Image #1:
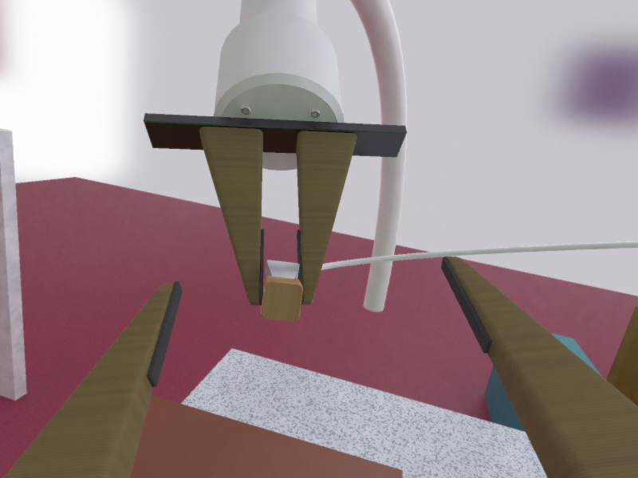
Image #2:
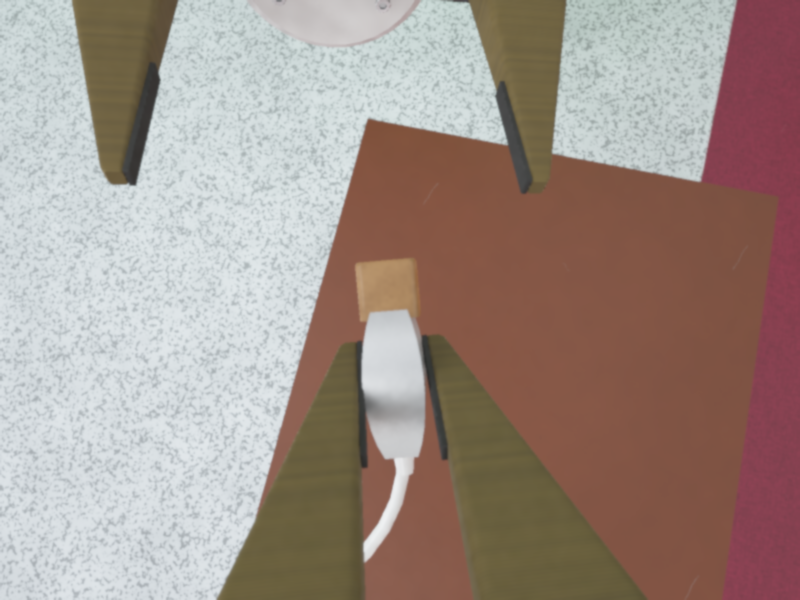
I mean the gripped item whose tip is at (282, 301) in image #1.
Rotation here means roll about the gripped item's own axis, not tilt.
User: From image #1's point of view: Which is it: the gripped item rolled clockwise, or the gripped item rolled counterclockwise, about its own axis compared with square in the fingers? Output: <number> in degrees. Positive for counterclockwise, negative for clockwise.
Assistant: -6
